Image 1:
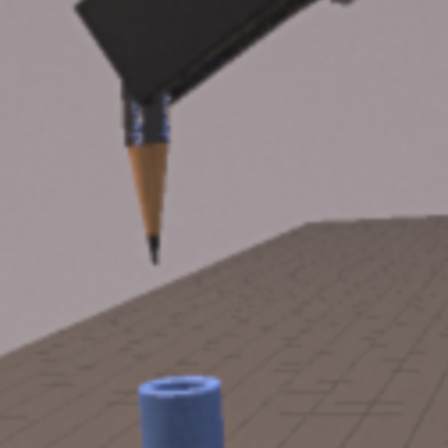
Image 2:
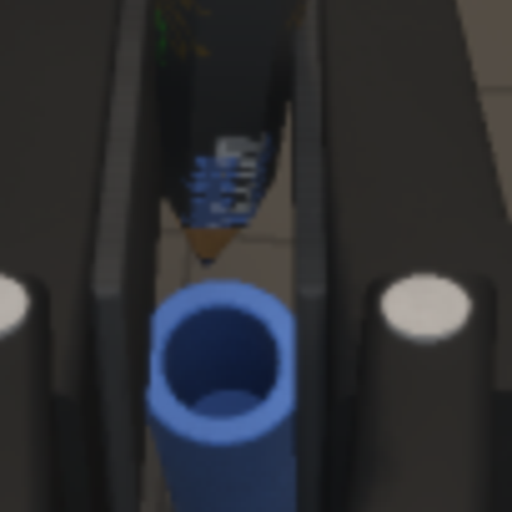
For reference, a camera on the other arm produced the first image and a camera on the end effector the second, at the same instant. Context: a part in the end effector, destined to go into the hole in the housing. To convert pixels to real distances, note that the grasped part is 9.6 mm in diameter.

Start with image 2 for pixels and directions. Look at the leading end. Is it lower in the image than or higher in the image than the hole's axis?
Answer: Higher
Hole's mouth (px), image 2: (221, 361)
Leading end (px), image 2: (205, 261)
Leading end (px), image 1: (155, 264)
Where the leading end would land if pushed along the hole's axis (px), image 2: (214, 332)
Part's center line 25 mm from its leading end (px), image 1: (147, 134)
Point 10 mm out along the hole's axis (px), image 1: (175, 336)
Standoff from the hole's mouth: 25 mm
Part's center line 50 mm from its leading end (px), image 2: (227, 46)
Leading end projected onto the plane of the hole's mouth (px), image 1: (164, 385)
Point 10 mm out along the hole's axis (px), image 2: (217, 335)
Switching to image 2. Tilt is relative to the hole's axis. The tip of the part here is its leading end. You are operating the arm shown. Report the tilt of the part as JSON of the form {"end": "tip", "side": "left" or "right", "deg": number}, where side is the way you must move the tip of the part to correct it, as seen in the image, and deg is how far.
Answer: {"end": "tip", "side": "right", "deg": 4}
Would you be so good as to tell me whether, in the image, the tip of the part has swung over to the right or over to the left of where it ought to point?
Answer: It has swung 4° over to the left.
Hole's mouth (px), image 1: (179, 384)
